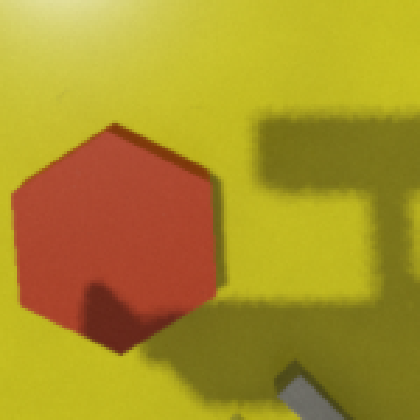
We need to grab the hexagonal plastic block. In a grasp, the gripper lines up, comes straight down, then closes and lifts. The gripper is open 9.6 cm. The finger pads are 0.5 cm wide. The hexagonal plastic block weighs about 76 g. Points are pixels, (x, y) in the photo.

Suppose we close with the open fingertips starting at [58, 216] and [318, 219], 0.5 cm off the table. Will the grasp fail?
Yes
